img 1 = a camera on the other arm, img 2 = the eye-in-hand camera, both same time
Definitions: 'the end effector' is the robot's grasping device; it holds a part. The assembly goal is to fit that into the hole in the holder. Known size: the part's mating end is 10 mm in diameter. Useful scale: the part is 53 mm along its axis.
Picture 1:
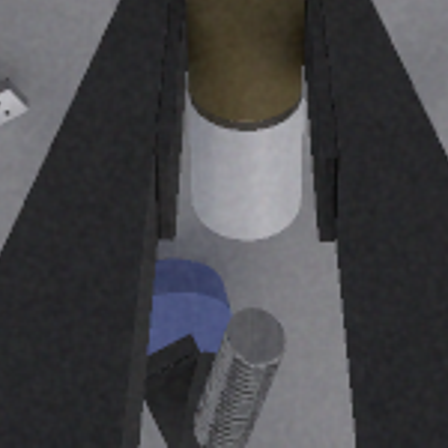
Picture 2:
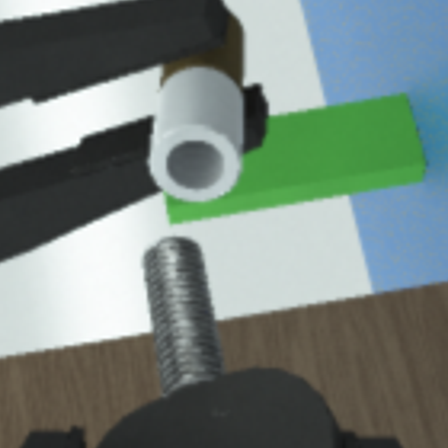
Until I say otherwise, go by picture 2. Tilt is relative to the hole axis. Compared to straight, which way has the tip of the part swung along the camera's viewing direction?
Toward the camera

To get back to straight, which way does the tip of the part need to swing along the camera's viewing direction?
Away from the camera

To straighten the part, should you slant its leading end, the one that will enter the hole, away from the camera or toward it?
away

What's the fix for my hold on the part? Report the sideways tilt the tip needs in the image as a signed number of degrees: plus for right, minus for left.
11°

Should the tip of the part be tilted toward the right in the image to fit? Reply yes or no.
yes

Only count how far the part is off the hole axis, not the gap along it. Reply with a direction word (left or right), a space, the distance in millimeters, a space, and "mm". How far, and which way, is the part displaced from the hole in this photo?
left 2.6 mm

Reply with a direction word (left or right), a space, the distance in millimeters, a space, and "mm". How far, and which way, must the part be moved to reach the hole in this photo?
right 2.6 mm
